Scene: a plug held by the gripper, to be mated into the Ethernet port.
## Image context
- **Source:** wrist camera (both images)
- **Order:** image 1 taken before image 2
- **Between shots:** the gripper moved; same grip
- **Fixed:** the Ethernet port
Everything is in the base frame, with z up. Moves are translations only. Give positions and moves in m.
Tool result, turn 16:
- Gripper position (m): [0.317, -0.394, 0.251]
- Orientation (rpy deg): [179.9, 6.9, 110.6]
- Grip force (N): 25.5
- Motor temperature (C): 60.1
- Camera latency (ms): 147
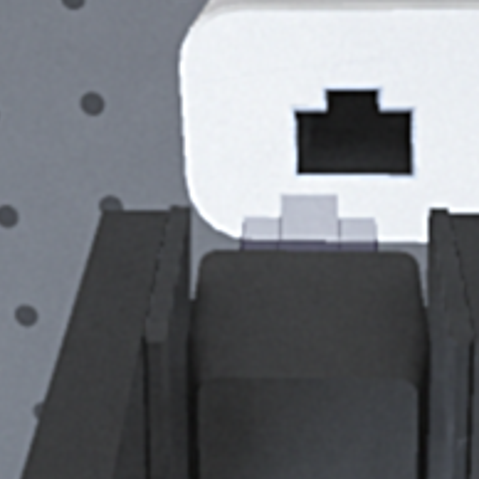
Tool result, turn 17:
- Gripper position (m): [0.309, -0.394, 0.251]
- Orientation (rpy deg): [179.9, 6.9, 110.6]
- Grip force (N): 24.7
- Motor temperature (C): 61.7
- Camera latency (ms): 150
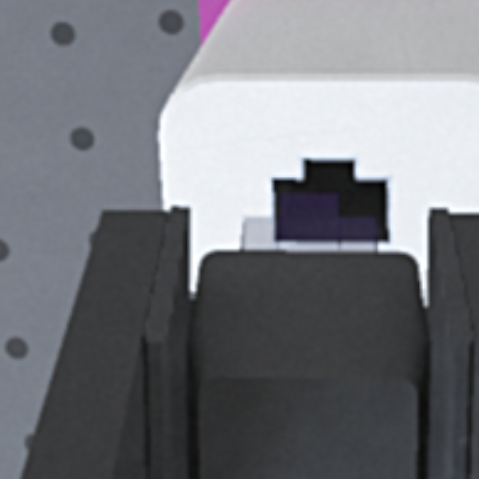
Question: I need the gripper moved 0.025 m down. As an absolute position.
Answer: [0.309, -0.394, 0.226]
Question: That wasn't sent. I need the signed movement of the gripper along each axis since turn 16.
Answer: [-0.008, 0.000, 0.000]
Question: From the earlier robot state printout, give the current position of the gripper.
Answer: [0.309, -0.394, 0.251]
